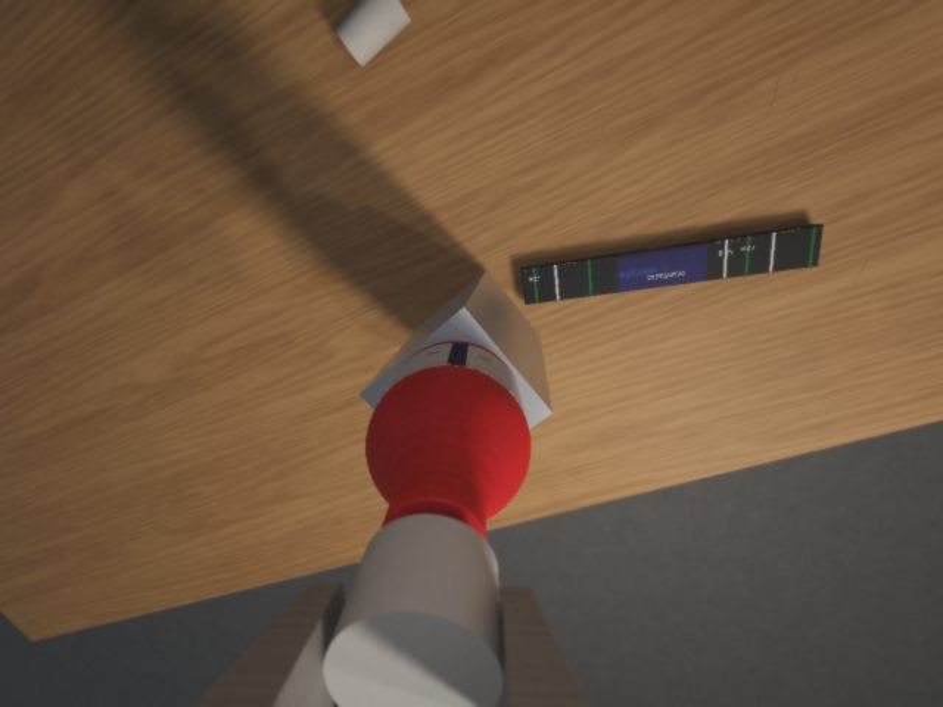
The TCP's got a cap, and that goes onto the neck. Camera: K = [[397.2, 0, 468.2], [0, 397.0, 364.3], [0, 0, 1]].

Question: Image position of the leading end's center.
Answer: (430, 569)
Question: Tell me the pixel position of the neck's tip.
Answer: (432, 545)
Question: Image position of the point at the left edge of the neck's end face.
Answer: (380, 537)
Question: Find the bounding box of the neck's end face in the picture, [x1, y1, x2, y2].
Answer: [380, 500, 484, 587]
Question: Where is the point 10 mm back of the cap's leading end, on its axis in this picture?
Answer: (422, 618)
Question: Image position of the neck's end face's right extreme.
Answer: (483, 553)
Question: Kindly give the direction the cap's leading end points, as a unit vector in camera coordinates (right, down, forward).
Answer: [0.04, -0.30, 0.95]
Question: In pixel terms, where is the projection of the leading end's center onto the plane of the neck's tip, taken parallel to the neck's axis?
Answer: (433, 549)
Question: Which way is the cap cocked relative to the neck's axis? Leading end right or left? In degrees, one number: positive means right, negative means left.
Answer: 0.0
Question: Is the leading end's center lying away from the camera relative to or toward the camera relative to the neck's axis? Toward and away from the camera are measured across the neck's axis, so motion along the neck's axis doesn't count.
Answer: away
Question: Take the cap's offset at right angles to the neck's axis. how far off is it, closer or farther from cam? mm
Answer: farther, 0.8 mm
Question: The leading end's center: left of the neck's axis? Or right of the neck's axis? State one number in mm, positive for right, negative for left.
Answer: +0.4
